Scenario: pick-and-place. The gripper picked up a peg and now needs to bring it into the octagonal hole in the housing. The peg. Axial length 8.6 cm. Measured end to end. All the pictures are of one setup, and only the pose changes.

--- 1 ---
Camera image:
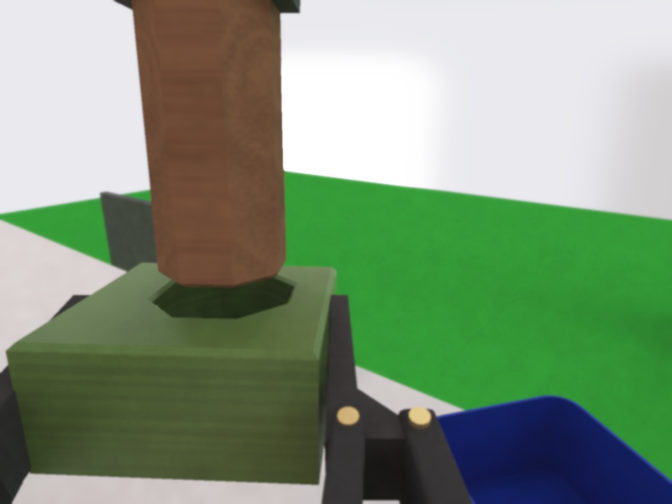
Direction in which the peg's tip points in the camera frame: [-0.01, 0.96, 0.26]
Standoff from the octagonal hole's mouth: 6.9 mm

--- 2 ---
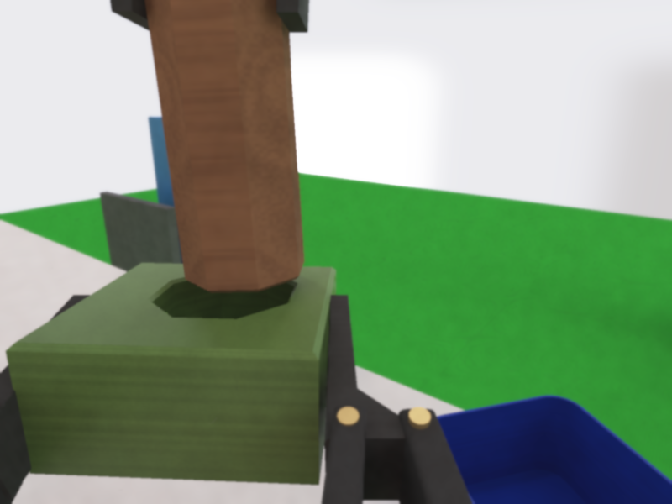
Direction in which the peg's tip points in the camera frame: [0.04, 0.96, 0.29]
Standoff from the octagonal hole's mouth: 3.5 mm

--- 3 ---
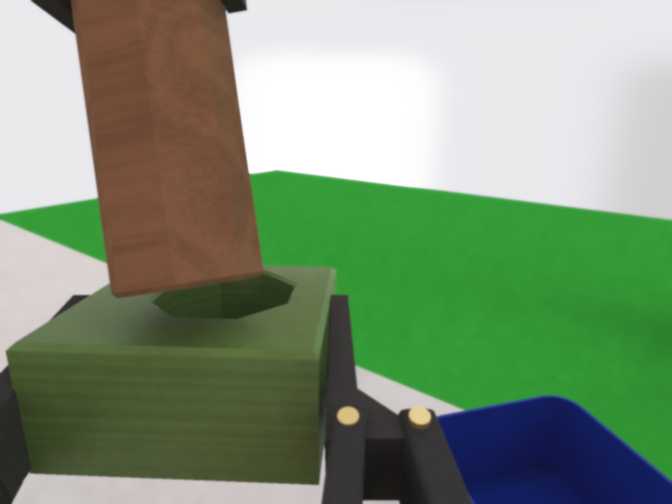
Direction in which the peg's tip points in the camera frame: [0.15, 0.99, -0.02]
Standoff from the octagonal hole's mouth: 9.1 mm
